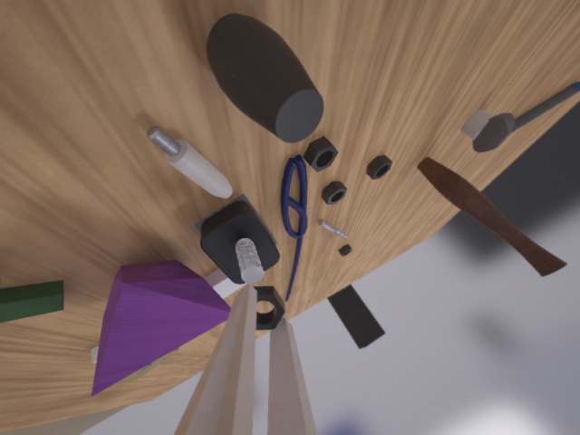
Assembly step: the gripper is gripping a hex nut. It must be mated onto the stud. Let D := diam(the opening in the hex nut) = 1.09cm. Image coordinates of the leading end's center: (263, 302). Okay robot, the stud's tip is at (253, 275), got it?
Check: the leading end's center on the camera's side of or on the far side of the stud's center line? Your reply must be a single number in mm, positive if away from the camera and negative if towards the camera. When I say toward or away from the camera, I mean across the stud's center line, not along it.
14.0
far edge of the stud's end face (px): (255, 283)
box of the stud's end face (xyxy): [241, 266, 263, 284]
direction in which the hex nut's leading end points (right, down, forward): [-0.07, -0.19, 0.98]
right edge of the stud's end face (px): (263, 272)

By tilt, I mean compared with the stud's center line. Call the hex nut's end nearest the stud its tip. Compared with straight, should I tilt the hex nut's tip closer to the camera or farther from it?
Closer to the camera.
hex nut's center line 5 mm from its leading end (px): (263, 308)
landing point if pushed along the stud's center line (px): (262, 297)
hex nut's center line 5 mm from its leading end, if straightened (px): (266, 310)
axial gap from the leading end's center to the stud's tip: 3.1 mm

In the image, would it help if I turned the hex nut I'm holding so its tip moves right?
No

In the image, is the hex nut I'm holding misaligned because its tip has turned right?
Yes
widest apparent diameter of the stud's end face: 22 px
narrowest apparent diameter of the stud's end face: 17 px
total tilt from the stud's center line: 19.5 degrees
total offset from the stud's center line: 14.0 mm
